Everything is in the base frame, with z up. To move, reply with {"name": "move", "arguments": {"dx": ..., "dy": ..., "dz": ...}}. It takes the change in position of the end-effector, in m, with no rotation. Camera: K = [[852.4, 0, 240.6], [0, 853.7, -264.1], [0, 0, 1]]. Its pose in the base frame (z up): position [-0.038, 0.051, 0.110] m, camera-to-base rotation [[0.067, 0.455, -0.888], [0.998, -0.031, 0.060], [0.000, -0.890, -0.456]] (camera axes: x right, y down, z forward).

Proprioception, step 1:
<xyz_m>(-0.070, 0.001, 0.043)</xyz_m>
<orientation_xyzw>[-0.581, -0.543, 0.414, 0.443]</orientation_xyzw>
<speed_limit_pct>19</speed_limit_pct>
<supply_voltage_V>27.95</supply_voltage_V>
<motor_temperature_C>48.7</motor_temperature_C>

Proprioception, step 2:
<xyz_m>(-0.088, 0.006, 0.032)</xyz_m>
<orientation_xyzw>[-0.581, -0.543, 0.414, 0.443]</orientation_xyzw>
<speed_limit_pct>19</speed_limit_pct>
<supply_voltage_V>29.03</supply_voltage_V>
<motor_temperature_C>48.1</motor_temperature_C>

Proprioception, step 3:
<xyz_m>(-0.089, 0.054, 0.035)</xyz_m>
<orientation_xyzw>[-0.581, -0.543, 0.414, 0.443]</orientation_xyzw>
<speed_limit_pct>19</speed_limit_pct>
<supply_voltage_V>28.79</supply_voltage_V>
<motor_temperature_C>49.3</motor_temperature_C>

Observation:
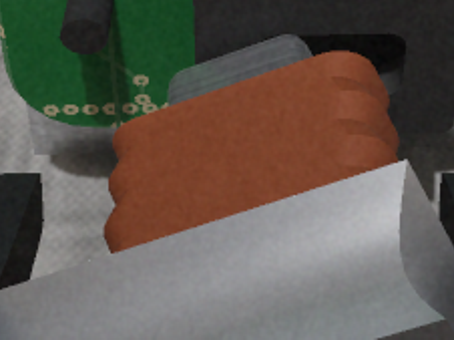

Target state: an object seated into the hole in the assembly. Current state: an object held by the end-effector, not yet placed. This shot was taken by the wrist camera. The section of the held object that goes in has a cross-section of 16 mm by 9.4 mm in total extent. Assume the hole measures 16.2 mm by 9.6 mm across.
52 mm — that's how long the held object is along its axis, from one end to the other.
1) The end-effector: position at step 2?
(-0.088, 0.006, 0.032)
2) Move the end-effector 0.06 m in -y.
{"name": "move", "arguments": {"dx": 0.000, "dy": -0.060, "dz": 0.000}}
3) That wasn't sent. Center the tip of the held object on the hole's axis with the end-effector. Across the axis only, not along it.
{"name": "move", "arguments": {"dx": 0.000, "dy": 0.009, "dz": 0.001}}
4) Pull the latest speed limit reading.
19%
